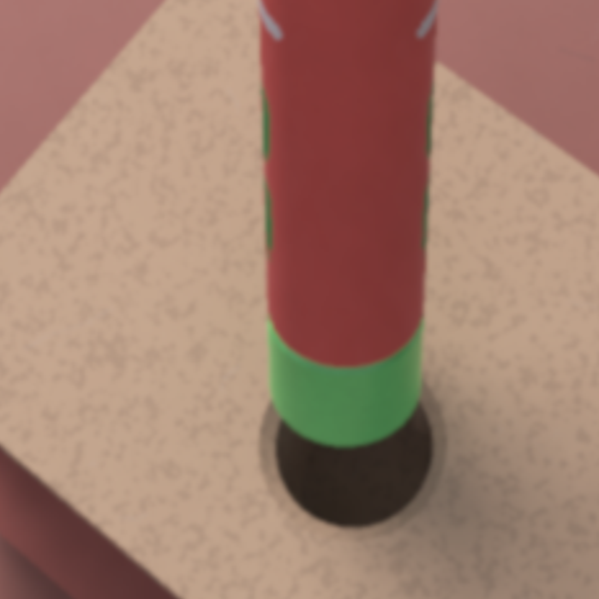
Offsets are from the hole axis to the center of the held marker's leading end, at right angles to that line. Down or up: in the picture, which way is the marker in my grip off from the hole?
up

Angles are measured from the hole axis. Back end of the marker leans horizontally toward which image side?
Right

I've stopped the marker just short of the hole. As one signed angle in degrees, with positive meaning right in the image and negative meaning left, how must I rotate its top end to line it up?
-5°

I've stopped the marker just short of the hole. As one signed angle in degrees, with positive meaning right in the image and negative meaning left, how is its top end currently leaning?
5°

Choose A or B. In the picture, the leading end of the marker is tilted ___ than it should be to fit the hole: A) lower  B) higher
A
